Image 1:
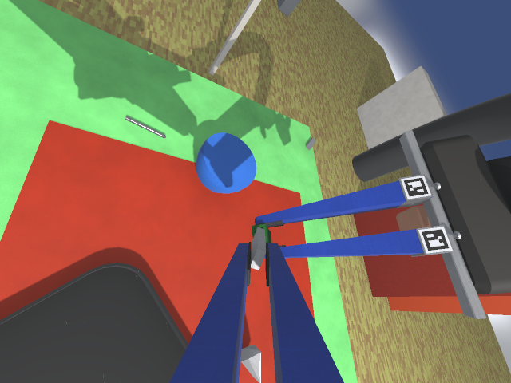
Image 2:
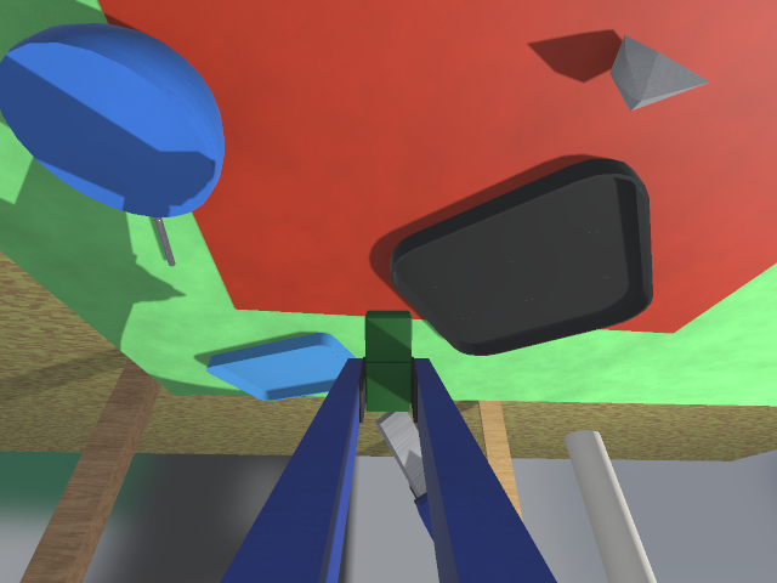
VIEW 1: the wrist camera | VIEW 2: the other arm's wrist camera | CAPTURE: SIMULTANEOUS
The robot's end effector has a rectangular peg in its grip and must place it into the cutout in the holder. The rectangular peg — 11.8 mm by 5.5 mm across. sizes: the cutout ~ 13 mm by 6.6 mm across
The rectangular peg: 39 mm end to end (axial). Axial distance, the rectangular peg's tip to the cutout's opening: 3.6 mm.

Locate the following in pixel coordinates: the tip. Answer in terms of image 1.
(258, 235)

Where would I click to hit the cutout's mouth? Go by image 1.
(259, 235)

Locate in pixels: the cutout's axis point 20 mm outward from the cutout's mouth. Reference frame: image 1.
(254, 231)

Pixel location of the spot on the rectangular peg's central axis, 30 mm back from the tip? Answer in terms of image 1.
(258, 252)

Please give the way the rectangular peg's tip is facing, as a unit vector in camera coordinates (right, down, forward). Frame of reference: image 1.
[0.02, -0.16, 0.99]

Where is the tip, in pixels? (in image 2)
(389, 413)

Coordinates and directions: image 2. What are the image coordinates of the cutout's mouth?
(388, 405)

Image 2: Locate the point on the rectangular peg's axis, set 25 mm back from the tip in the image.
(419, 467)

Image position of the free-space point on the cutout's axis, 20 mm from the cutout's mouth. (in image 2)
(388, 452)

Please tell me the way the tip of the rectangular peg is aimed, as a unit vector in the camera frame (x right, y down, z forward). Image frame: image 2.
[-0.48, -0.88, -0.05]

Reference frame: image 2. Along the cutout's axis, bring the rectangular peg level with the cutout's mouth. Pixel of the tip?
(389, 405)

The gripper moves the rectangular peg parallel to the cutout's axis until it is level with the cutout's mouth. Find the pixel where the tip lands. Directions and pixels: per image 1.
(259, 236)

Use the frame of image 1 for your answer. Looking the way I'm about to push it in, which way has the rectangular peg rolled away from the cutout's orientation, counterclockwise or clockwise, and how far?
Clockwise, 30°.

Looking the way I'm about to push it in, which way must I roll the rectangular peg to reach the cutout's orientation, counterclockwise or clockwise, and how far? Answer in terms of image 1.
Counterclockwise, 30°.

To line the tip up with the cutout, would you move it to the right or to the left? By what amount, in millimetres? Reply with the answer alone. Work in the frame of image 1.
right, 0.3 mm

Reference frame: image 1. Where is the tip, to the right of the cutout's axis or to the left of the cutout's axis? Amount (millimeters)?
left, 0.3 mm

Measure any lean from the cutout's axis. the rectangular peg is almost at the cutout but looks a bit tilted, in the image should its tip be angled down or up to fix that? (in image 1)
its tip should be angled down.

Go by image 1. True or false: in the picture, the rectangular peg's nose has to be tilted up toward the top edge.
False

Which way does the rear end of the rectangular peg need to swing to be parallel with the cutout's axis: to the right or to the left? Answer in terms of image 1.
left

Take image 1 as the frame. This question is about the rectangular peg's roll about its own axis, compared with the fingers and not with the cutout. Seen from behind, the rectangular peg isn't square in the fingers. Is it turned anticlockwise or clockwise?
clockwise
